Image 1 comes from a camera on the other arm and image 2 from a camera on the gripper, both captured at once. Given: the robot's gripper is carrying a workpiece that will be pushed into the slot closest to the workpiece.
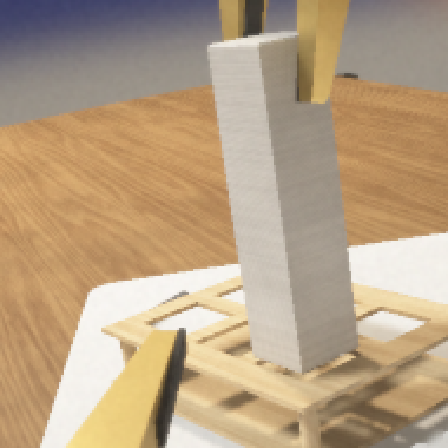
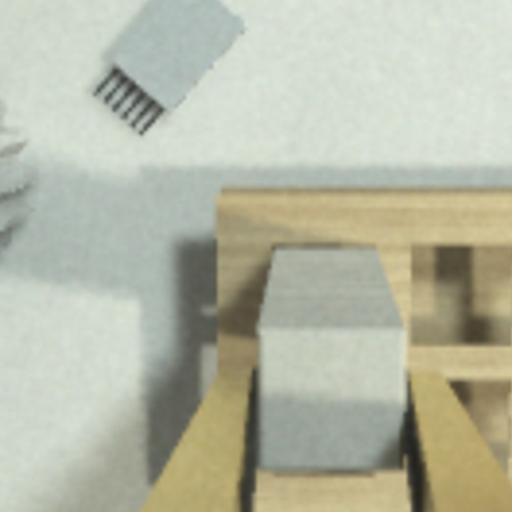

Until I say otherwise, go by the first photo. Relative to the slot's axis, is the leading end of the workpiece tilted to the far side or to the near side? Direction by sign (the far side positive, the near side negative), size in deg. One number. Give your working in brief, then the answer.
If it were straight, the workpiece would be seen about 67° from end-on
It's seen about 67° from end-on
Its tail end leans 67 - 67 = 0°
Answer: 0
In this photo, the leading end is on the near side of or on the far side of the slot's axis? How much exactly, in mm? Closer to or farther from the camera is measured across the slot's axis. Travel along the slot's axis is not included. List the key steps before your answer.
Leading end at (306, 353), slot at (307, 358)
Gap along the axis ≈ 1.4 mm
Pushed straight in, it lands at (306, 358)
Its miss has a component of 0.1 px to the far side
Scale that way ≈ 1.44 px/mm
Offset = 0.1 / 1.44 = 0.1 mm
Answer: far side, 0.1 mm
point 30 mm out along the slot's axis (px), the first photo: (293, 252)
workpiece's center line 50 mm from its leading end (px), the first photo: (282, 173)
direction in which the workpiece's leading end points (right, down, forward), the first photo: [0.12, 0.94, 0.32]
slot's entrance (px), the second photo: (324, 296)
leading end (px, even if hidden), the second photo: (325, 296)
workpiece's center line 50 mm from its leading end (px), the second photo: (328, 349)
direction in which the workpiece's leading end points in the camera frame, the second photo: [0.00, -0.19, 0.98]
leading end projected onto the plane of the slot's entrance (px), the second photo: (325, 295)
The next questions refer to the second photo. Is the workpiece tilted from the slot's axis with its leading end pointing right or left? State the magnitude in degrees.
0 deg
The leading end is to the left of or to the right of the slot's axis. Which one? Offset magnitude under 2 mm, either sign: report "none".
none
